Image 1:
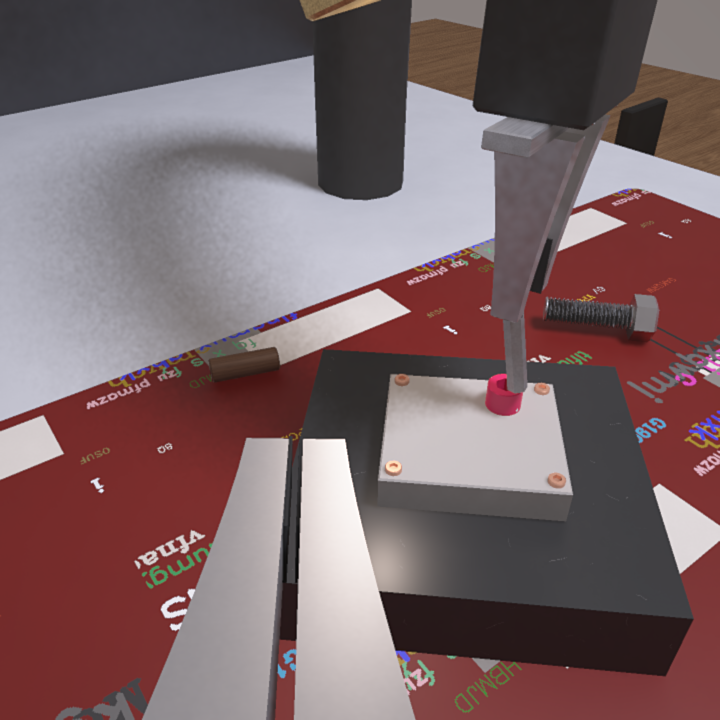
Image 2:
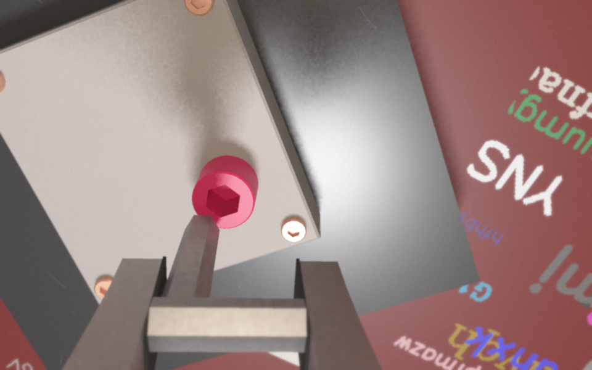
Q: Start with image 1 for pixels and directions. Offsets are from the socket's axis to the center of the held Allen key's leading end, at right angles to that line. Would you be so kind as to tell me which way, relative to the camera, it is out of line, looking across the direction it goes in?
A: Toward the camera
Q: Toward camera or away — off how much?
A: 6 mm toward the camera.
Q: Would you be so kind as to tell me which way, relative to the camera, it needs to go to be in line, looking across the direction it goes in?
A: Away from the camera
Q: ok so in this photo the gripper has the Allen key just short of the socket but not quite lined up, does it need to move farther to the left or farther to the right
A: farther to the left
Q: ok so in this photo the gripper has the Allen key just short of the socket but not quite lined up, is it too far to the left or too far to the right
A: too far to the right
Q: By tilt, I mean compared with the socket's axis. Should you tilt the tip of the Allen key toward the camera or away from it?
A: away
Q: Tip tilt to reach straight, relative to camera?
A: 8° away from the camera.
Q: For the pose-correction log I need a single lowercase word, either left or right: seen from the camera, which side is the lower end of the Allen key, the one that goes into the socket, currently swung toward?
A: right
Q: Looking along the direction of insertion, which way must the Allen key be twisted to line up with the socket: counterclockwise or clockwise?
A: counterclockwise
